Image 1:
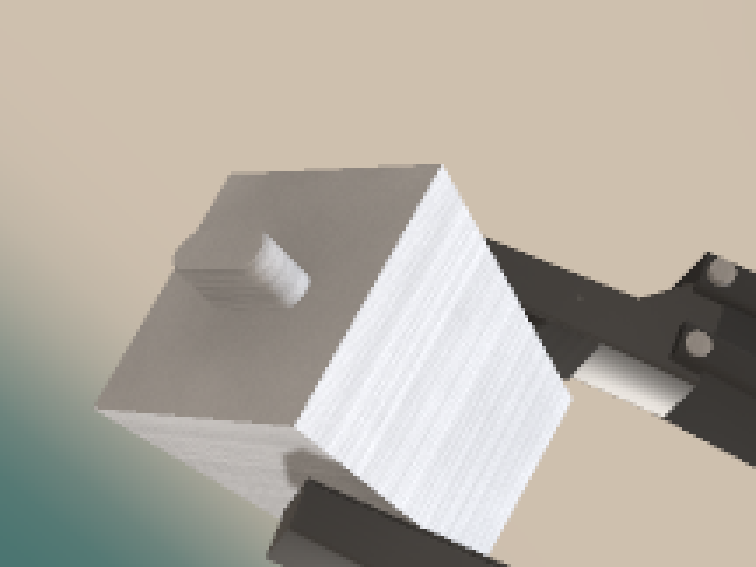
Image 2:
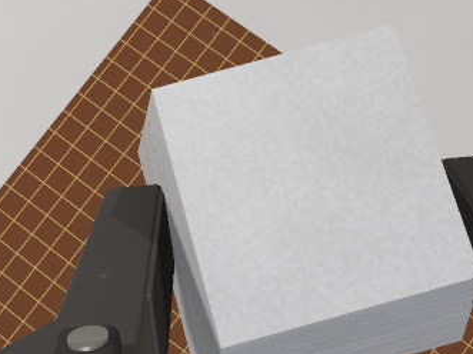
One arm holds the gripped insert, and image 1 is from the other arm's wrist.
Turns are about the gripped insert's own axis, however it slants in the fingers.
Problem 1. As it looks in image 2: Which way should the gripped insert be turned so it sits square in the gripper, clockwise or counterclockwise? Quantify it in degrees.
Clockwise, 11°
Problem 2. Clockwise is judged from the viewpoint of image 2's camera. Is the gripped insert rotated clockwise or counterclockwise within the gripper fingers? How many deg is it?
Counterclockwise, 11°
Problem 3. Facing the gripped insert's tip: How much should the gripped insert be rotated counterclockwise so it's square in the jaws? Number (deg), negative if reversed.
11
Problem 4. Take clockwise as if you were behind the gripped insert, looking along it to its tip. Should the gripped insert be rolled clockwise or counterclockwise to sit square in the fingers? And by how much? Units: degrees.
Clockwise, 11°
